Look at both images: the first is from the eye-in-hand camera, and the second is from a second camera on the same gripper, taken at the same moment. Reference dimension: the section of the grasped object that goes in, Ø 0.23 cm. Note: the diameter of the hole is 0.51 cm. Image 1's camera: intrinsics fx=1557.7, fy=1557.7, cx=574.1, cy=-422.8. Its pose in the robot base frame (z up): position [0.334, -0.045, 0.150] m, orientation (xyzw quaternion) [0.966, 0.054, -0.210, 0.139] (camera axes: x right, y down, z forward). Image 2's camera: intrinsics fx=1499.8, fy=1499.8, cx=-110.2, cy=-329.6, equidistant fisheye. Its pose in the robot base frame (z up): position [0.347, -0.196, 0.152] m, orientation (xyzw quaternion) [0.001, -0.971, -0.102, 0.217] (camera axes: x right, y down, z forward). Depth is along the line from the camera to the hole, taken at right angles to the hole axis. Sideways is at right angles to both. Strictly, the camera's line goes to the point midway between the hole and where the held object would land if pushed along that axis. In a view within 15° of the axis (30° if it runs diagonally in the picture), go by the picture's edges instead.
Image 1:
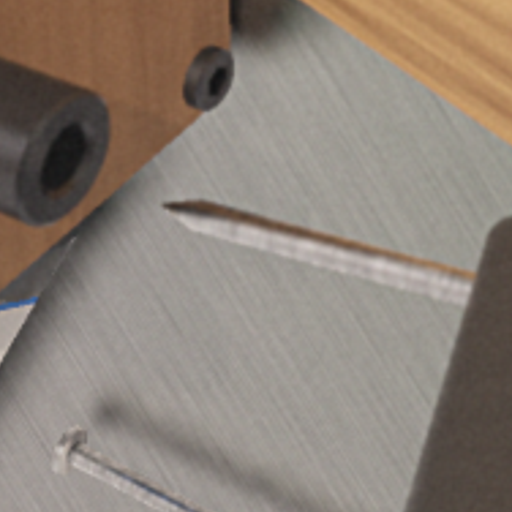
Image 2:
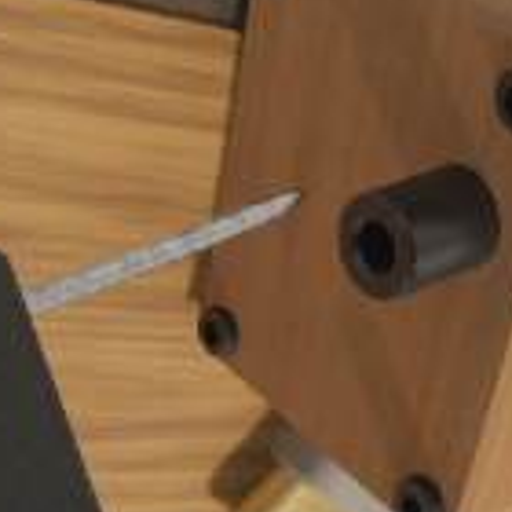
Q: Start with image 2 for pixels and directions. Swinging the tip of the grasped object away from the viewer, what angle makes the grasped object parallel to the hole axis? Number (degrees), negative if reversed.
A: 4
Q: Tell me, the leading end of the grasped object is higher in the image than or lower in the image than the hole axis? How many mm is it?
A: 7 mm higher
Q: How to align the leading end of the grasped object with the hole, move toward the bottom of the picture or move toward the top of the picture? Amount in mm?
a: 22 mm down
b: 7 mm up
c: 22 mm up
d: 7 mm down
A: d
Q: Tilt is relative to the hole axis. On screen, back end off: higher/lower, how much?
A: Lower, 5°
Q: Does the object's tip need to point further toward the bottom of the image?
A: Yes
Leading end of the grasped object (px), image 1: (163, 205)
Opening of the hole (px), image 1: (68, 159)
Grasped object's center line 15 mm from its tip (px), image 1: (322, 248)
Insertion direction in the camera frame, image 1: [-0.91, -0.16, 0.39]
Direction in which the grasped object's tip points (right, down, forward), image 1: [-0.91, -0.05, 0.42]
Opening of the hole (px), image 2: (372, 248)
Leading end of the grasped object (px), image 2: (305, 193)
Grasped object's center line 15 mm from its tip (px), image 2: (164, 251)
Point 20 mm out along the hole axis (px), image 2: (192, 309)
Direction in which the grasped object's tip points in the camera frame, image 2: [0.91, -0.15, 0.39]
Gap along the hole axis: 5 mm
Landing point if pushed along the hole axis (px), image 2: (352, 179)
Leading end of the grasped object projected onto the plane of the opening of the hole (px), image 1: (108, 183)
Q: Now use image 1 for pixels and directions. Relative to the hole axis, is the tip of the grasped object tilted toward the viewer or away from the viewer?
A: Away
